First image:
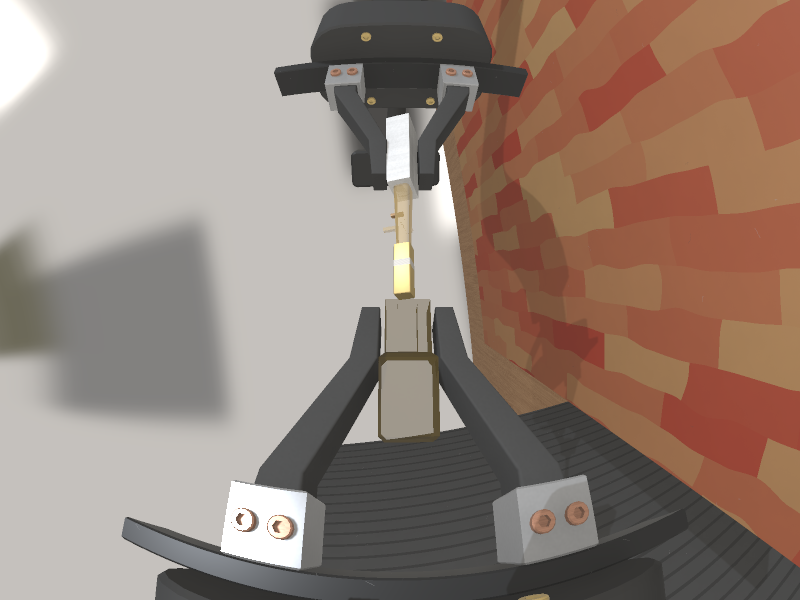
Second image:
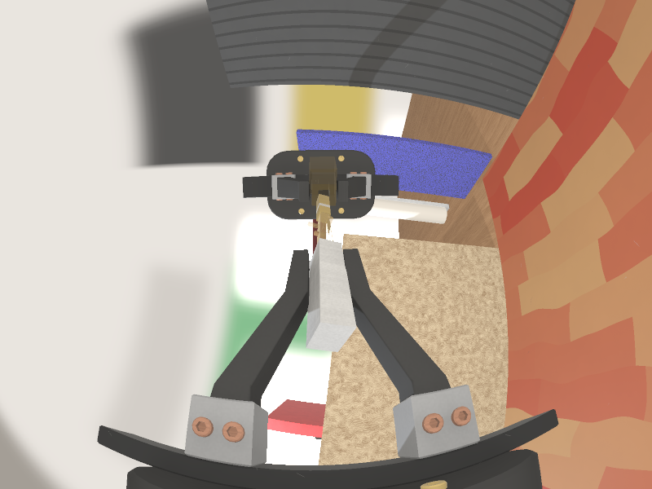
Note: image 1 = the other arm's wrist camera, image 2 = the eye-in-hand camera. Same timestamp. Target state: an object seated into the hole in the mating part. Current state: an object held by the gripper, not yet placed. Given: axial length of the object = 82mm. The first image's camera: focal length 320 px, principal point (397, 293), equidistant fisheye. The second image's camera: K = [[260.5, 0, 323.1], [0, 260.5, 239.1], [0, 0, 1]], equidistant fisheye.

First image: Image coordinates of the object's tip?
(404, 296)

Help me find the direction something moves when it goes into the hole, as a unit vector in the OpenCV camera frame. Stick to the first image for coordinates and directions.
[0.00, 0.93, -0.38]

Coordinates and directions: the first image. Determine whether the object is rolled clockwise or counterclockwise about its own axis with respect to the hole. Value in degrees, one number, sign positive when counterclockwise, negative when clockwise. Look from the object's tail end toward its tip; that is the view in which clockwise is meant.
-17

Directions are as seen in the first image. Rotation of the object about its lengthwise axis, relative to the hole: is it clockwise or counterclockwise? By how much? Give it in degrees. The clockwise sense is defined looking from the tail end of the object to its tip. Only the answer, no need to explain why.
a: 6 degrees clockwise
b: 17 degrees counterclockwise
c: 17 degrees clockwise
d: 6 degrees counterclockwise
c

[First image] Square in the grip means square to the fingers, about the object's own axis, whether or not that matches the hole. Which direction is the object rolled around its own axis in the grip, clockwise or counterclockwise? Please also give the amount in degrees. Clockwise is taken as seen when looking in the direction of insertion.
clockwise, 17 degrees

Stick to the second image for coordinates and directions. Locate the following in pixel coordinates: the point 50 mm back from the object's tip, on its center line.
(326, 264)

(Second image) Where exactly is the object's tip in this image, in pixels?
(322, 199)

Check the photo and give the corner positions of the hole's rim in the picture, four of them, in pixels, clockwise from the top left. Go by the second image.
(318, 190), (329, 190), (329, 199), (318, 200)

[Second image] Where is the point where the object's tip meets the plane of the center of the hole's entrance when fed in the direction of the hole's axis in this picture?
(322, 196)

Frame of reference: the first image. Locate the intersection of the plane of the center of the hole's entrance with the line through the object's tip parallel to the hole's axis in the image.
(404, 305)

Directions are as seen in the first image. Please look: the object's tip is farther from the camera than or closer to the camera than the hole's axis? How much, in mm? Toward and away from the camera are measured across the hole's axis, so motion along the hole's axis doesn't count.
closer, 0.8 mm

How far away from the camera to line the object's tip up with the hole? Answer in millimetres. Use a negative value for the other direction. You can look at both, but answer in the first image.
+0.8

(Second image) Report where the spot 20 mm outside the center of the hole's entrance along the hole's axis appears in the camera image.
(325, 215)

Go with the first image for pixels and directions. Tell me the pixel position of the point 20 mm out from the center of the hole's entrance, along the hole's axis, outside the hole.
(406, 250)

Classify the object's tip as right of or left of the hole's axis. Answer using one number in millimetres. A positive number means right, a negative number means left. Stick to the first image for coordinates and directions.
-0.8

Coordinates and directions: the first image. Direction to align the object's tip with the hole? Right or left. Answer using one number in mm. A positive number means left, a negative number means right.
-0.8

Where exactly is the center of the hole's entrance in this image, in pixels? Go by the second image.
(323, 195)

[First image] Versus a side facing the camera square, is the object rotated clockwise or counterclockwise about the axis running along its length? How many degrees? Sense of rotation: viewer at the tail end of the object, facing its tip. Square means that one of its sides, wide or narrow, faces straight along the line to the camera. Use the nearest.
clockwise, 16 degrees

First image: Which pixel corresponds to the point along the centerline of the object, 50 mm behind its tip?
(402, 177)

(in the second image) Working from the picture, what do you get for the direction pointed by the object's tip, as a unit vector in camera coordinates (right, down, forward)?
[-0.03, -0.61, 0.79]

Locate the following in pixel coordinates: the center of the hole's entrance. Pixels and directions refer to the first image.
(407, 306)

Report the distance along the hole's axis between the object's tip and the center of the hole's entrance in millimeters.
3.2 mm

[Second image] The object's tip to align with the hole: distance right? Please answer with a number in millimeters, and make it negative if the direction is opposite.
+0.9
